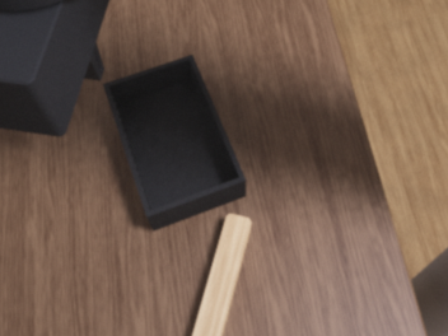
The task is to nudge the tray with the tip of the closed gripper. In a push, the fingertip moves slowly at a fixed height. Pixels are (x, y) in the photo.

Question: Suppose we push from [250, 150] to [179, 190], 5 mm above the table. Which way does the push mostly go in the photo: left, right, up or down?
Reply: left

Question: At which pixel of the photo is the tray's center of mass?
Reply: [174, 142]

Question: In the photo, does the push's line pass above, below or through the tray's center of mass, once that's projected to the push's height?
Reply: Below it

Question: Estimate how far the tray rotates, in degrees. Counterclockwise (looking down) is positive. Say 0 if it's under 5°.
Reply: -40
